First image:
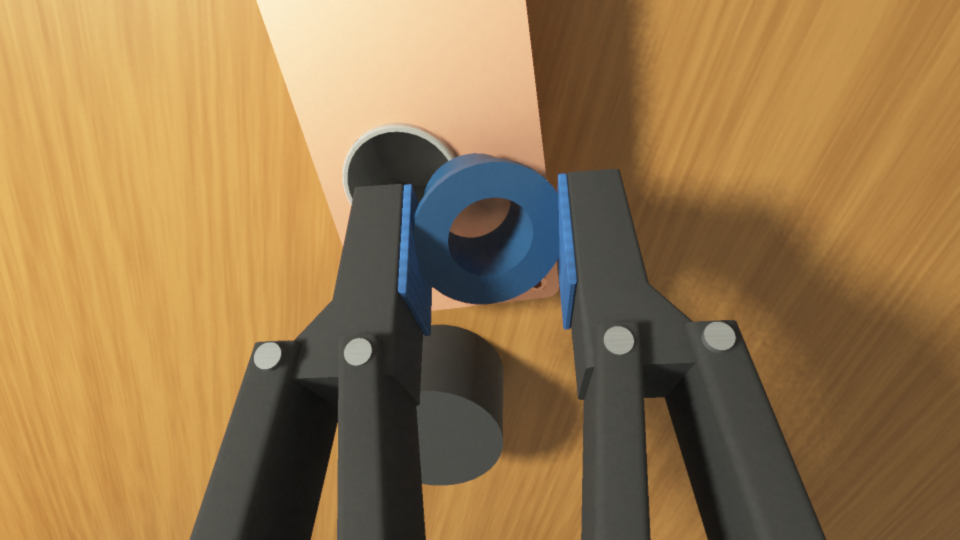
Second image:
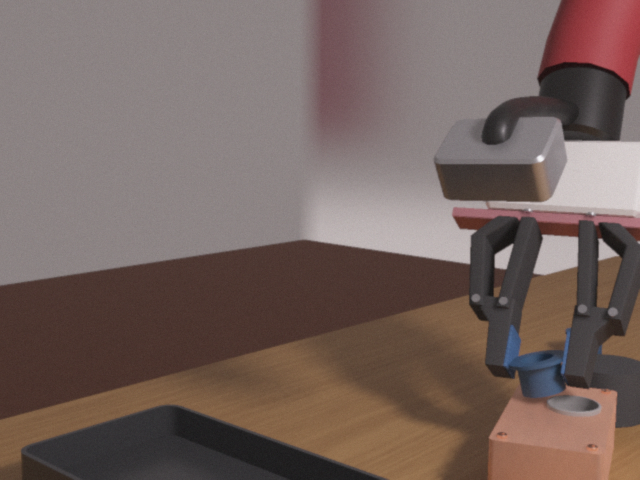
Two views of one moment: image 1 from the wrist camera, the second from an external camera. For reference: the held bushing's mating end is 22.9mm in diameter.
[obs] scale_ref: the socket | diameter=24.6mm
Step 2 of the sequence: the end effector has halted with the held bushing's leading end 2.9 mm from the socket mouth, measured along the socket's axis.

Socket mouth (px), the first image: (401, 185)
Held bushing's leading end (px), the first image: (473, 203)
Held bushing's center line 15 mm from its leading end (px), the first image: (488, 232)
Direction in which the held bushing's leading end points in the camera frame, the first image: [-0.20, -0.49, 0.85]
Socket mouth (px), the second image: (573, 403)
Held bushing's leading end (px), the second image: (544, 390)
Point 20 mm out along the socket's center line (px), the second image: (575, 365)
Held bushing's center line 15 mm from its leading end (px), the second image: (538, 363)
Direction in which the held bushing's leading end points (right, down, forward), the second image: [0.22, 0.97, 0.06]
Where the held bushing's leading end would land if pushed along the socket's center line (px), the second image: (544, 396)
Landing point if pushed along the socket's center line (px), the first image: (474, 197)
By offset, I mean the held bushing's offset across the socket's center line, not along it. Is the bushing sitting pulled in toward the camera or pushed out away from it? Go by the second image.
Pushed out away from the camera, 7.1 mm.
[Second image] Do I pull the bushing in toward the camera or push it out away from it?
Pull it in toward the camera, 7.1 mm.
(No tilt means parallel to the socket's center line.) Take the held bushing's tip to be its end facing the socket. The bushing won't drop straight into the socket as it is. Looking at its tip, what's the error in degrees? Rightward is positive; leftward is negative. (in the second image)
+14°
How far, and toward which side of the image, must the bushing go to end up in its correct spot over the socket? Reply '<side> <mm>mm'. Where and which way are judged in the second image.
right 15.1mm
